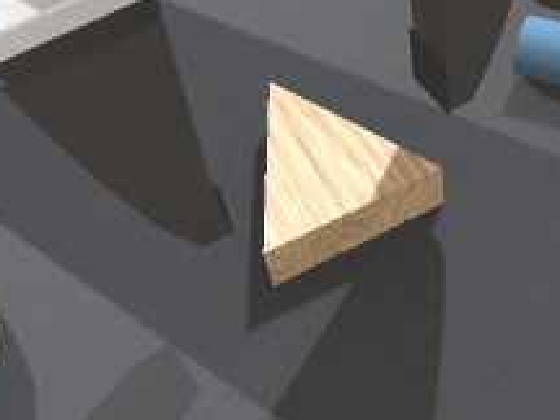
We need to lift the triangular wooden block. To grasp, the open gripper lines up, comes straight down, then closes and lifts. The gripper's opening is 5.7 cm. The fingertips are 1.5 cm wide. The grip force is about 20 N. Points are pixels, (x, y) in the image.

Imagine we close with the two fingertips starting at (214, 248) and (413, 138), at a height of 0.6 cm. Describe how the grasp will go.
It's held firmly, and lifts cleanly.
